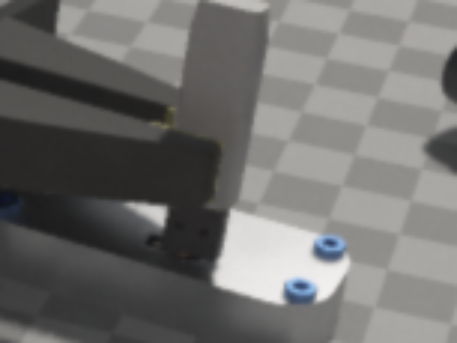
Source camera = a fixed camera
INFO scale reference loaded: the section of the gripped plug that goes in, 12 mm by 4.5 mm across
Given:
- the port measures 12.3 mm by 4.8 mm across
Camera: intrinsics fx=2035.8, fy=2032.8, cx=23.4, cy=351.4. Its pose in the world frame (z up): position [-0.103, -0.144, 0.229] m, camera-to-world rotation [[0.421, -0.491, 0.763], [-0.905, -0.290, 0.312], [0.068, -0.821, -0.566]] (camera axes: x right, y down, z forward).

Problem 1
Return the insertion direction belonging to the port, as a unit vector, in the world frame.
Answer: [0.00, 0.00, -1.00]
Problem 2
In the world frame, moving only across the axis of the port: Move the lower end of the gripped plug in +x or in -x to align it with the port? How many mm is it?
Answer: 2.1 mm +x
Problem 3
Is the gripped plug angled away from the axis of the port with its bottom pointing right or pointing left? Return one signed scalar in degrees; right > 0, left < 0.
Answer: -2
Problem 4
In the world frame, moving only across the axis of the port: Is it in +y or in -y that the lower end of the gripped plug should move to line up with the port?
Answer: +y
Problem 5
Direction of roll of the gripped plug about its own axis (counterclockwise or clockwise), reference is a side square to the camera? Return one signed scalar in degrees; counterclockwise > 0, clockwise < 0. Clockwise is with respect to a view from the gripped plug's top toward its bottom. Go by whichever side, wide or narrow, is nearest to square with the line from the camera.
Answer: -16
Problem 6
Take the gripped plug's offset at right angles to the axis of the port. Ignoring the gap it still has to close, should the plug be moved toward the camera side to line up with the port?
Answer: No
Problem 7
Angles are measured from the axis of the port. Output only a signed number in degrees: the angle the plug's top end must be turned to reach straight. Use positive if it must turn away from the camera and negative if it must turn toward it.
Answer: -9
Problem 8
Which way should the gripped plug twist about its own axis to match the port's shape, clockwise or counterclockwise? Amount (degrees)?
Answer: 0°
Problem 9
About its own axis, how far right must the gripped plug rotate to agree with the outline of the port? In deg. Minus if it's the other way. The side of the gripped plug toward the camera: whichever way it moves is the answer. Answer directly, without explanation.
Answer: 0
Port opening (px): [174, 247]
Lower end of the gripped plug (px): [191, 251]
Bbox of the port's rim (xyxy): [142, 234, 207, 261]
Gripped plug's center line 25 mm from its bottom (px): [211, 136]
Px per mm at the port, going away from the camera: 2.5
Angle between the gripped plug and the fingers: 90°
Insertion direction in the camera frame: [-0.07, 0.82, 0.57]
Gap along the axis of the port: 1.5 mm
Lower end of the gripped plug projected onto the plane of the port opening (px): [190, 258]
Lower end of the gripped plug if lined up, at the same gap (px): [175, 241]
